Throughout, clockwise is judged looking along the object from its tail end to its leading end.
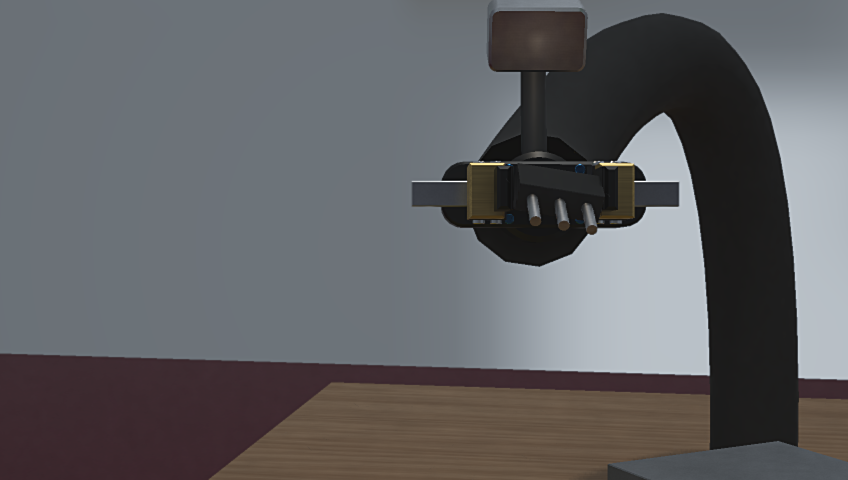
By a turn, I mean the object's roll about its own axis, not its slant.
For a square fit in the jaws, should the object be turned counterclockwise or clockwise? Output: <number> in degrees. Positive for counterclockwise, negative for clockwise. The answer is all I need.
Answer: -10

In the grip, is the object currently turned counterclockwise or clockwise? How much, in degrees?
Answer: 10° counterclockwise
